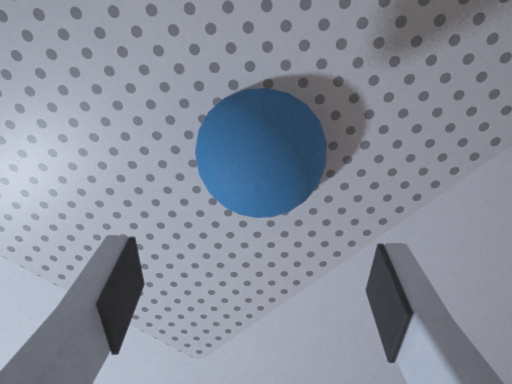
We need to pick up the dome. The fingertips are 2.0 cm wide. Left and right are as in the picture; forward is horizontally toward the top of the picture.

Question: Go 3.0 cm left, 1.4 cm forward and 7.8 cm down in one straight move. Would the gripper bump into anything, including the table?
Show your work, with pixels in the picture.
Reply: Path of the gripper's tip: (255, 264) to (195, 124)
Height above the table: 7.8 cm to -0.1 cm
After 5.5 cm, a finger hits the dome at (295, 183).
Answer: Yes
